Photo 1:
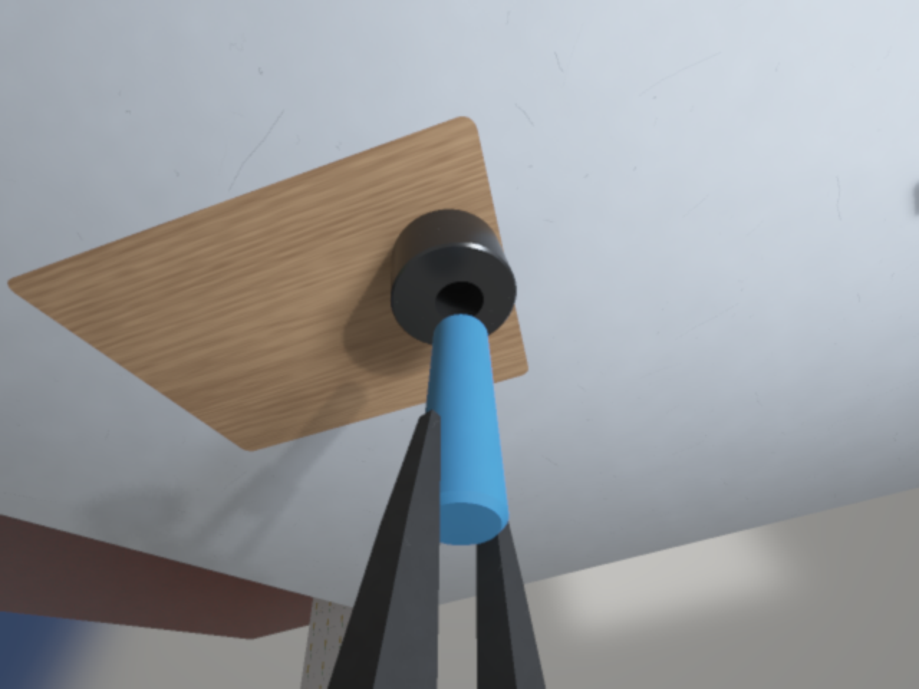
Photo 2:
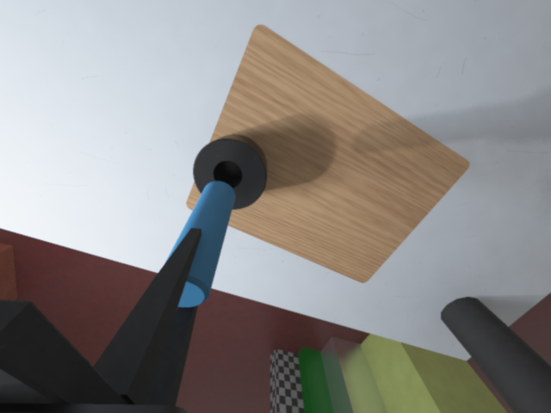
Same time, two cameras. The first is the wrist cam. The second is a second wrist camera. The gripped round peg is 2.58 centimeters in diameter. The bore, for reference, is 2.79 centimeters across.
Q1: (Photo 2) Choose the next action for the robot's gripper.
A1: Swing the gripped round peg's back end 11.0° up in the image, pivoting on its leading end. Move the gripped round peg 0.8 mm right and 6.6 mm up in the image. Then push it straight in.
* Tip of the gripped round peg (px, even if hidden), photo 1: (460, 335)
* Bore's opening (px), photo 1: (459, 302)
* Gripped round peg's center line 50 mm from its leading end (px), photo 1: (460, 412)
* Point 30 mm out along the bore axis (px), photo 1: (467, 338)
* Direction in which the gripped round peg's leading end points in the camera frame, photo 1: [0.00, -0.57, 0.82]
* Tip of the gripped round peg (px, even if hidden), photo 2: (220, 193)
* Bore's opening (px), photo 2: (227, 175)
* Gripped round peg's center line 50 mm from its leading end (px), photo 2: (203, 235)
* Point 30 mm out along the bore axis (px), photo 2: (221, 184)
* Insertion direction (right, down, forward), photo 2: [-0.02, -0.40, 0.92]
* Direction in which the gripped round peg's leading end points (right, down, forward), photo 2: [-0.01, -0.57, 0.82]
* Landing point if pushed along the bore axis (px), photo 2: (227, 181)
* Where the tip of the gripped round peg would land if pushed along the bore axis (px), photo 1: (452, 295)

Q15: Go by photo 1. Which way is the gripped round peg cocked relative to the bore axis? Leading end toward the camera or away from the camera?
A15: Away

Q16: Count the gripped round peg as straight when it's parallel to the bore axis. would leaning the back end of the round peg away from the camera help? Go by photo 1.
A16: yes
